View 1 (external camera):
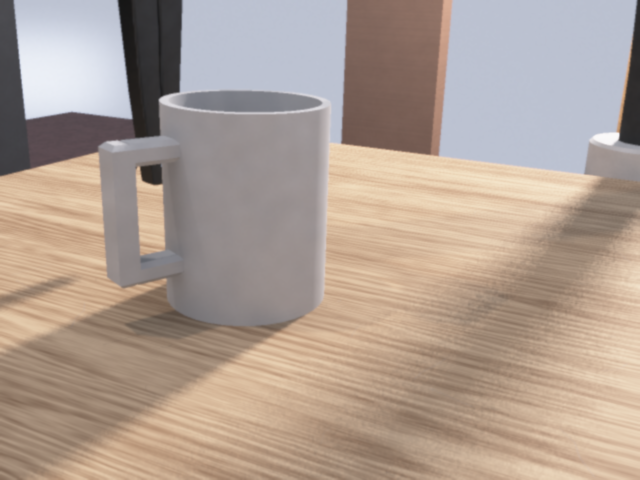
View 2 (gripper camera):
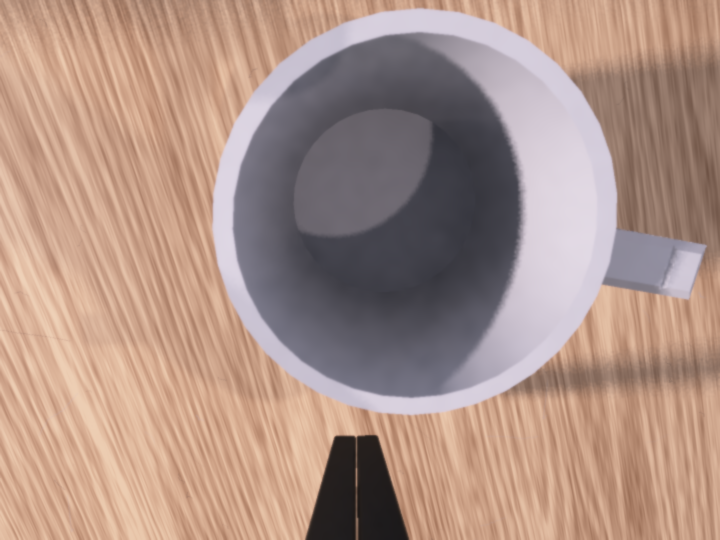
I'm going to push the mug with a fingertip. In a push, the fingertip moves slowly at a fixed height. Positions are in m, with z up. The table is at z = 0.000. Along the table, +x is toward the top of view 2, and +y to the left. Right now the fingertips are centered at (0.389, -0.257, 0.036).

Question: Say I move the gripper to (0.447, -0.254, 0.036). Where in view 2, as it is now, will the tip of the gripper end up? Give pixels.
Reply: (343, 269)

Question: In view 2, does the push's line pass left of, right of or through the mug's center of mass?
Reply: Left of it

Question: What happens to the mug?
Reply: It slides, and turns clockwise by about 10° (seen from above).

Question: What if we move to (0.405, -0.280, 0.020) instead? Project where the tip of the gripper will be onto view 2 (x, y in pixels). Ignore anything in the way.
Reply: (421, 380)

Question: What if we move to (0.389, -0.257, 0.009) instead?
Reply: (355, 406)

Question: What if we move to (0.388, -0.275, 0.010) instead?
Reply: (403, 409)
